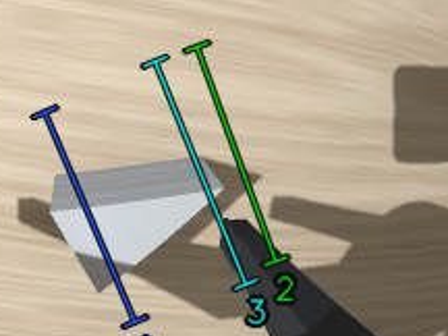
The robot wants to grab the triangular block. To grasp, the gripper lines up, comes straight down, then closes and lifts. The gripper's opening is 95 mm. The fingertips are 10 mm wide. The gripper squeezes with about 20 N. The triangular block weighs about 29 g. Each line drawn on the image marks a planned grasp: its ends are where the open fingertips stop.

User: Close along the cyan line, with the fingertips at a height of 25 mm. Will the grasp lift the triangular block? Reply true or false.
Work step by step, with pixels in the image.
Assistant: Open fingertips: [155, 61] and [245, 284]
Way in: clear.
The fingers overlap it by 6 mm from their tips.
Width at the pads: 5 mm
Once gripped, the pads press on it about 20° from head-on.
Weight: about 29 g
Center of mass: [120, 213], 31 mm horizontally from the middle of where it's gripped
The pads can hold that.
Answer: true
